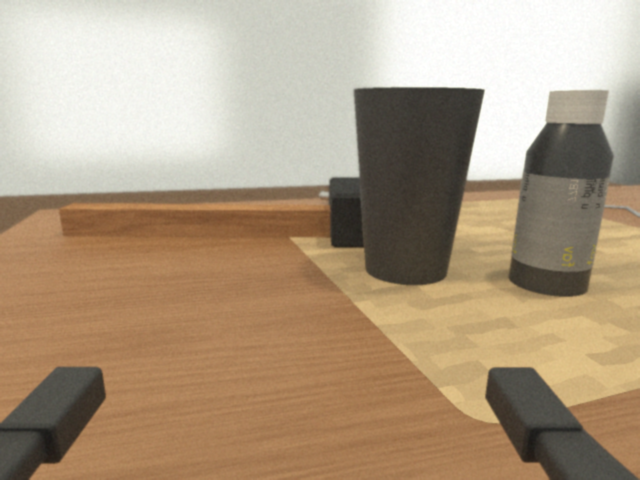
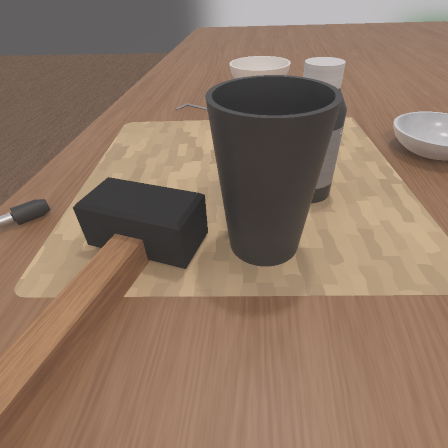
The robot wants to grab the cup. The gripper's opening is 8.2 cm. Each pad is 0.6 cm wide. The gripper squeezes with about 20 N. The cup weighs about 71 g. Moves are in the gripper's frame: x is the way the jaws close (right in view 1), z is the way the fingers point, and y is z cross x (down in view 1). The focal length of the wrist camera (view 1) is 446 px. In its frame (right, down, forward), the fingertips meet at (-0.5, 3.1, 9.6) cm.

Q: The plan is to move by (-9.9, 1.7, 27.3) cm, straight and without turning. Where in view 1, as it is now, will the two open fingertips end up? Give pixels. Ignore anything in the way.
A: (137, 202) and (238, 202)

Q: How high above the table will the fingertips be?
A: 2.5 cm

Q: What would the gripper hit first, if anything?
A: The table

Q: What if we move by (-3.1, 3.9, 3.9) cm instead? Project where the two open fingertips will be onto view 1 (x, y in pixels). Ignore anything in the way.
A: (79, 414) and (333, 414)

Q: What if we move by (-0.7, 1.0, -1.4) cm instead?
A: (43, 470) and (473, 469)

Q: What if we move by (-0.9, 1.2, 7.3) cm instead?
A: (172, 296) and (388, 297)

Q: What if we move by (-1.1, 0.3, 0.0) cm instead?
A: (53, 395) and (432, 395)

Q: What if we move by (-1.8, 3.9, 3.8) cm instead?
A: (116, 418) and (372, 418)

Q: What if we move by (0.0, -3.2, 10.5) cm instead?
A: (208, 168) and (403, 169)

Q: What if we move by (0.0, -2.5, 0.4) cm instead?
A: (98, 266) and (492, 268)
